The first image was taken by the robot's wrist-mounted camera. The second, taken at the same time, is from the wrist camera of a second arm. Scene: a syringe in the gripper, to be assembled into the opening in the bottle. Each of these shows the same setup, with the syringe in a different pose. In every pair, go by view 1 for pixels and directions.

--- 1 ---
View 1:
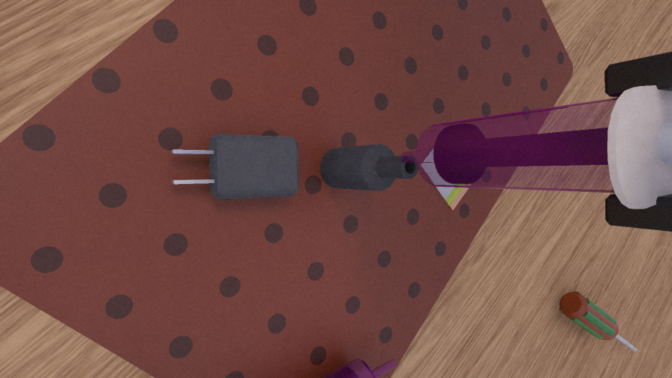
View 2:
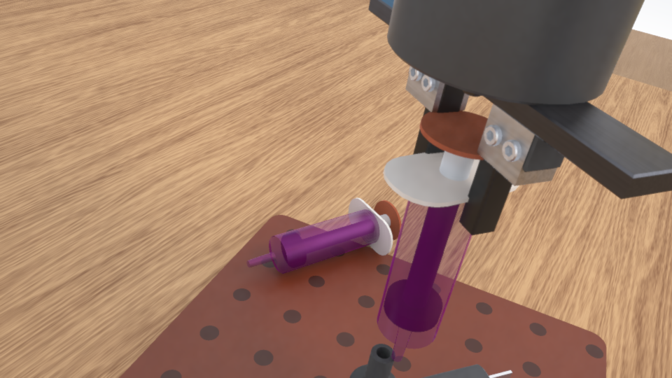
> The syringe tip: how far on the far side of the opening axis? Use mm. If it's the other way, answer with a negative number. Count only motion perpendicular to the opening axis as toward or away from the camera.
-3.9
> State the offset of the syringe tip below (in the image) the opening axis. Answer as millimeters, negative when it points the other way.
-4.1

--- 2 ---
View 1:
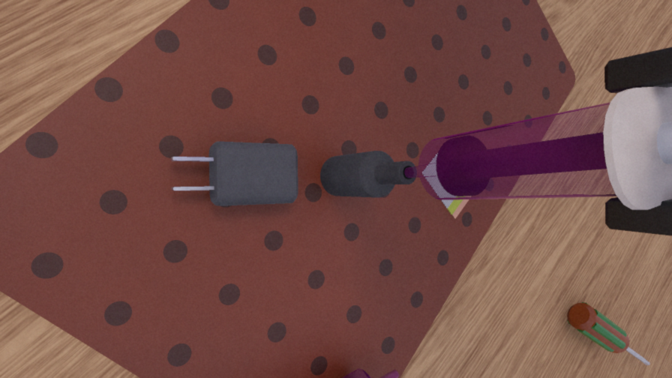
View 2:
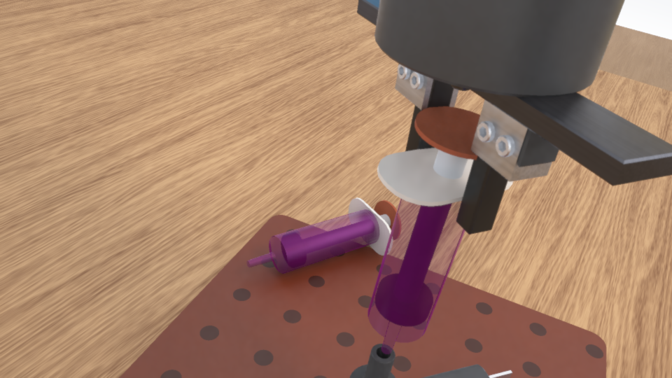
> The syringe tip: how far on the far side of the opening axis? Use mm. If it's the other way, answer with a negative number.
-1.2
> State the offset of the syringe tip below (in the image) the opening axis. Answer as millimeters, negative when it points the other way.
0.0

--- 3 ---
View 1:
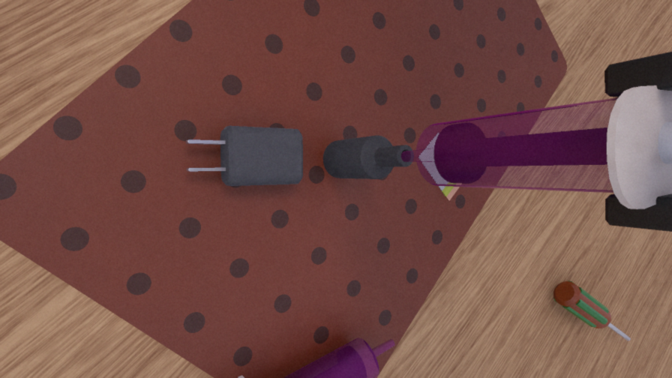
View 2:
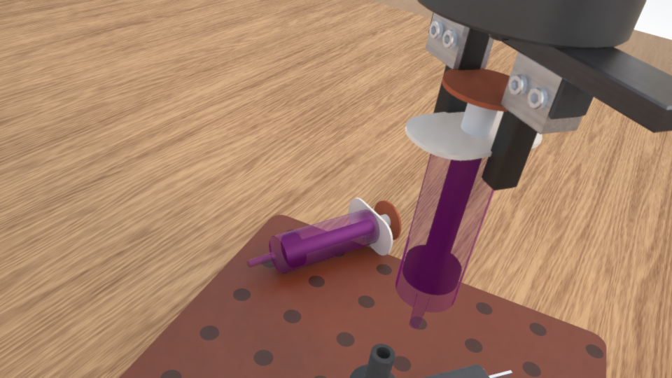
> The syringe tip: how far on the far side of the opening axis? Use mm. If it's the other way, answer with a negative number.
-11.8
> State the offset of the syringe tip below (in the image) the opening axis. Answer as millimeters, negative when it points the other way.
0.2

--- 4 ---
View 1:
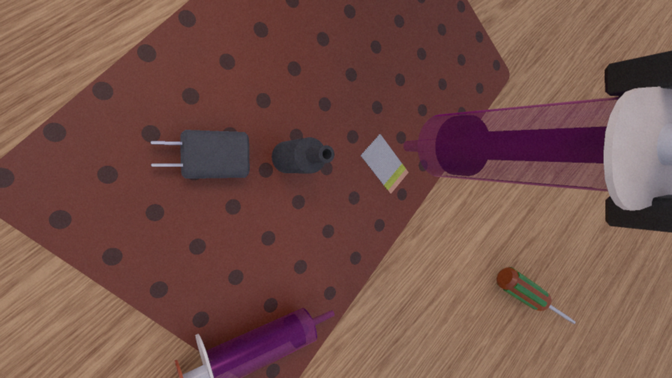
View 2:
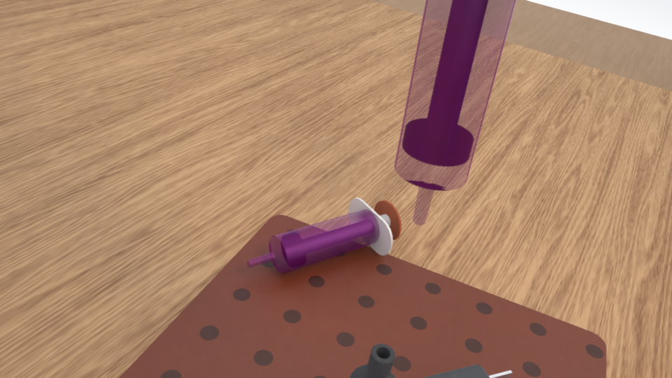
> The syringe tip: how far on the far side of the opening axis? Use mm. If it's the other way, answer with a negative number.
1.1
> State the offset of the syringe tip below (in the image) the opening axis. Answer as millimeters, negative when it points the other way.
-0.7

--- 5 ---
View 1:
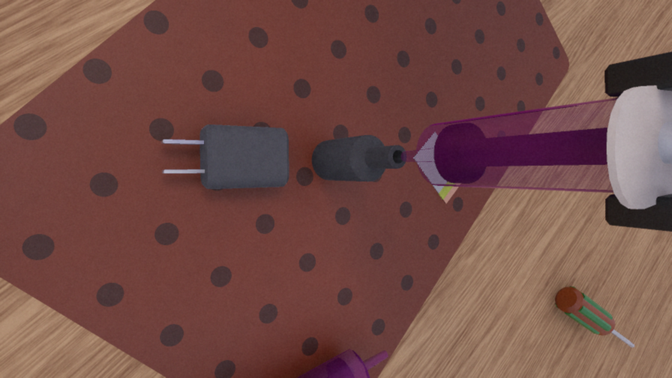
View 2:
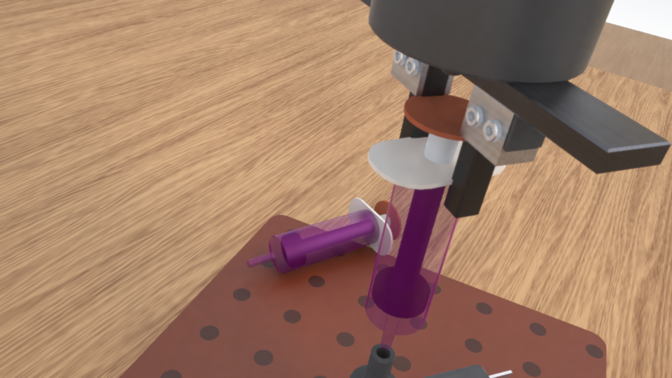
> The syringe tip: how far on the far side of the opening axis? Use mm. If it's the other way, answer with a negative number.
-0.1
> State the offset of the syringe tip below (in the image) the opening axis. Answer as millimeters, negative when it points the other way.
0.0

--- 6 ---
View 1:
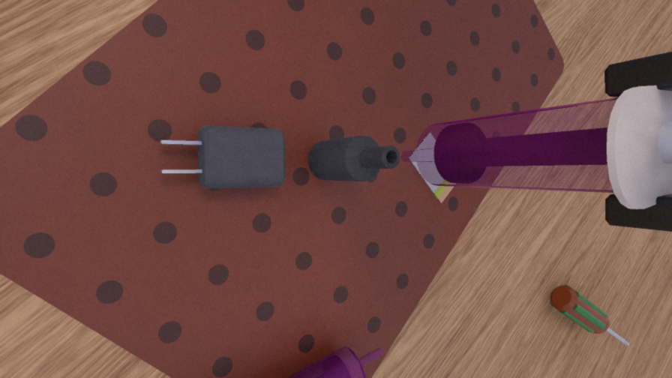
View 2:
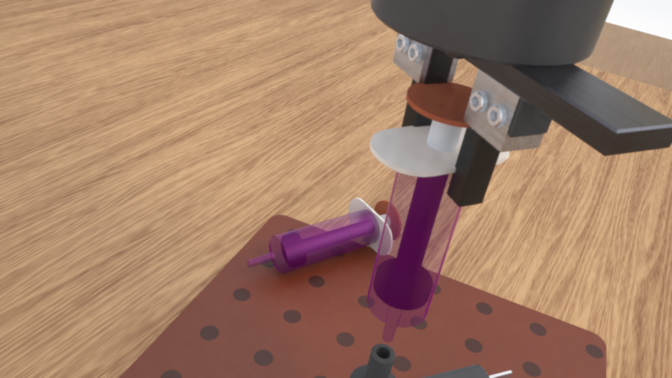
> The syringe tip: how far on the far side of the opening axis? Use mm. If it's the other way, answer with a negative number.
0.0
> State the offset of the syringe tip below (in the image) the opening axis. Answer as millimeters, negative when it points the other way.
0.0
